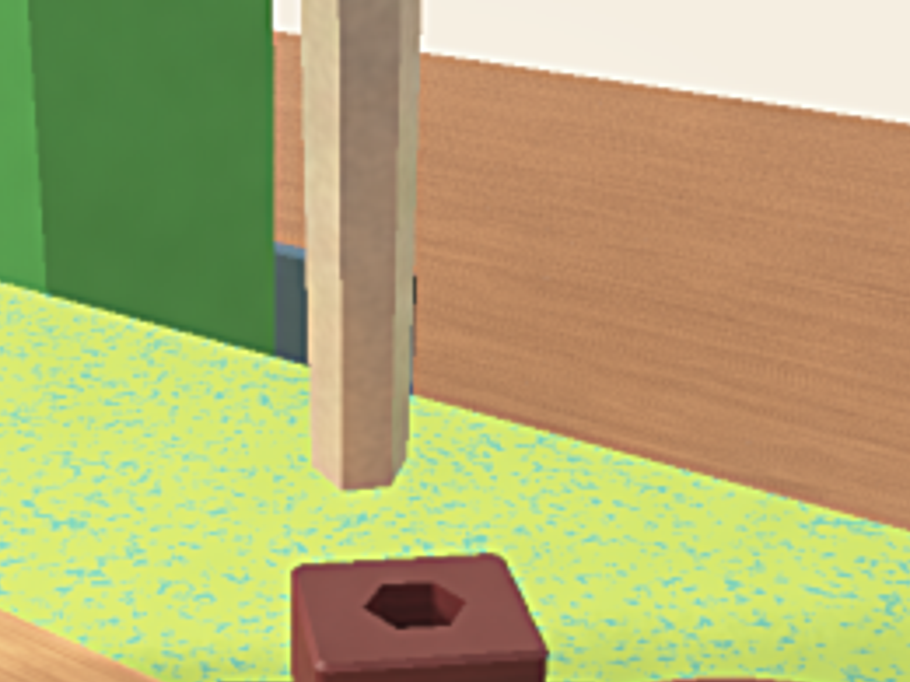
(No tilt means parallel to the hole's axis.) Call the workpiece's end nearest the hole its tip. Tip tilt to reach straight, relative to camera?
17.0° toward the camera.

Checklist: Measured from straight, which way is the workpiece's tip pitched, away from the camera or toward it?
The tip is pitched 17.0° away from the camera.

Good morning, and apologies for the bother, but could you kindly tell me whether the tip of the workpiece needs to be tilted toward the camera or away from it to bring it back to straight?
Toward

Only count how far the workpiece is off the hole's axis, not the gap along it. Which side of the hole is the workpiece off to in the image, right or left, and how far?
Left, 4 mm

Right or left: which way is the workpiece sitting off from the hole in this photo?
left

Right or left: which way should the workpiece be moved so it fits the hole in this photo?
right
